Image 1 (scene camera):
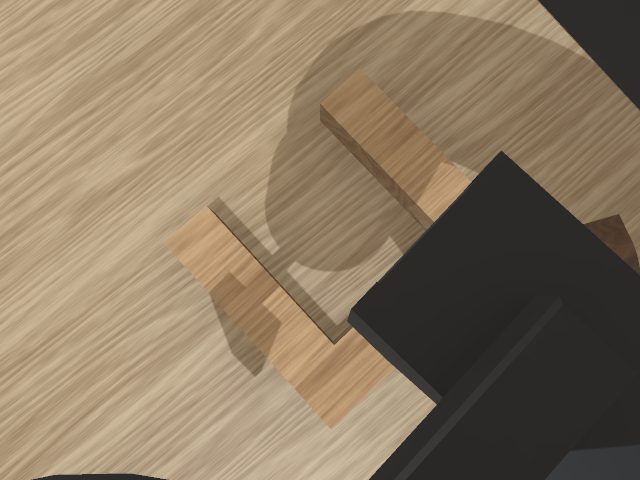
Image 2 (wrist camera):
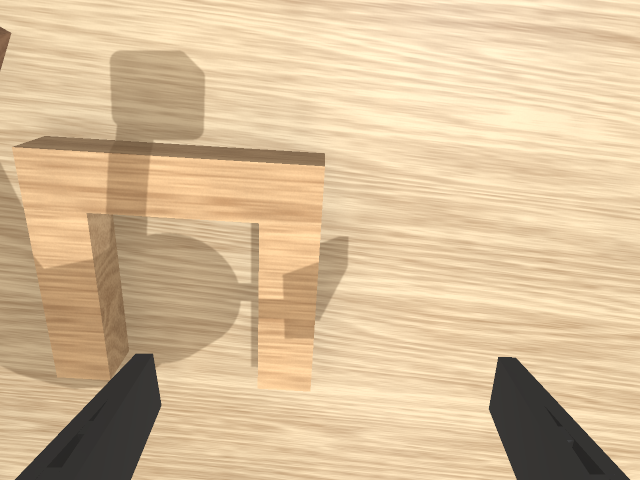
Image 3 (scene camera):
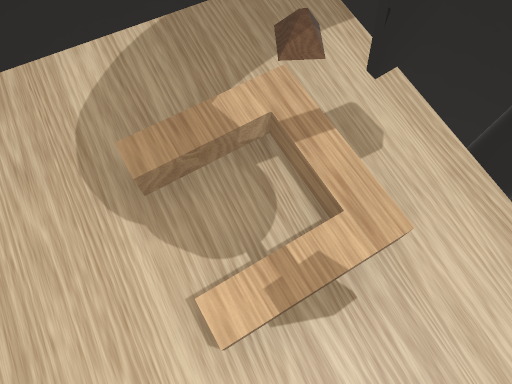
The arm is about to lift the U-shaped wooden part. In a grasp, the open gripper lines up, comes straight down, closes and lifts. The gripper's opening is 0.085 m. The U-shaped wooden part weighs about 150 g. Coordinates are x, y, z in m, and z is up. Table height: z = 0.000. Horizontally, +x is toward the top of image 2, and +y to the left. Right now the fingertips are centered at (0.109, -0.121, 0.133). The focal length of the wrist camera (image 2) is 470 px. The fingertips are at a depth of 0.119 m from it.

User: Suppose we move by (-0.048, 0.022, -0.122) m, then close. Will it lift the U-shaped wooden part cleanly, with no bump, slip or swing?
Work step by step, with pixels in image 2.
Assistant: Open fingertips: (203, 300) and (363, 301)
Their height above the table: 0.011 m
Way in: clear.
The fingers overlap it by 0.015 m from their tips.
Width at the pads: 0.029 m
Once gripped, the pads press on it head-on.
Weight: about 150 g
Center of mass: (183, 250), 0.061 m horizontally from the middle of where it's gripped
The pads can hold that.
Answer: Yes.

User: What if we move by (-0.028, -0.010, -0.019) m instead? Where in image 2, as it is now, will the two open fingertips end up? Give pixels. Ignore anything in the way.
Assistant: (221, 411) and (492, 414)

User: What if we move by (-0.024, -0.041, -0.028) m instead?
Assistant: (321, 382) and (581, 385)

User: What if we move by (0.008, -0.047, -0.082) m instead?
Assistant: (337, 232) and (547, 233)

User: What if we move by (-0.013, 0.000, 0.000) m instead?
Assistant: (164, 419) and (486, 423)

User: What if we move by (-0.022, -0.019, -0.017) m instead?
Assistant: (248, 400) and (528, 403)

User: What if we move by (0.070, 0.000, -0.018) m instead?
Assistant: (142, 84) and (511, 85)

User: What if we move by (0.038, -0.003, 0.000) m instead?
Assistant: (148, 240) and (532, 243)
